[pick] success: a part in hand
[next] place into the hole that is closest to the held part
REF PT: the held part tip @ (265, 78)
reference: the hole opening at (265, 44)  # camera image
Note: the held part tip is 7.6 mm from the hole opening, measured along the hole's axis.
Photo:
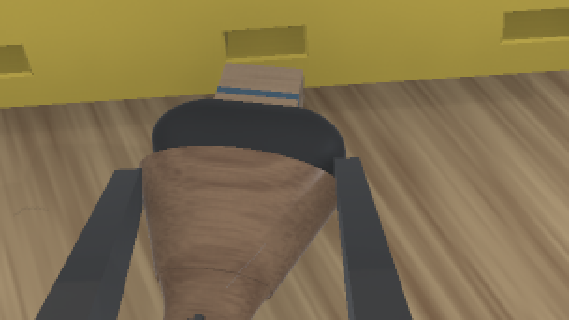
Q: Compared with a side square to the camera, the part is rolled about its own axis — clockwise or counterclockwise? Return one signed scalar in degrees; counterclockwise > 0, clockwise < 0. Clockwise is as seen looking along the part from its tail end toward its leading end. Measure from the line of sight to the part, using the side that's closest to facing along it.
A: 13
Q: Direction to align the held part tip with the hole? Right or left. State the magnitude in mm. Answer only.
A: 0 mm
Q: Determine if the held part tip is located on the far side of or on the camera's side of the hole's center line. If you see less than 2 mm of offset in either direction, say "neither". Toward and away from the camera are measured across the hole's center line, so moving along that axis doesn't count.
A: far side
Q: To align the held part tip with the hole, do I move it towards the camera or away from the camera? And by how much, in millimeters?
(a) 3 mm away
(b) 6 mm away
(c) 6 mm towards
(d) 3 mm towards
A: d
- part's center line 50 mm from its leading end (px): (215, 281)
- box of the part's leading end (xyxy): [227, 62, 303, 93]
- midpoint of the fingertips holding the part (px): (238, 177)
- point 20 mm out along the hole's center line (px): (265, 110)
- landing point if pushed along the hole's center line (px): (265, 54)
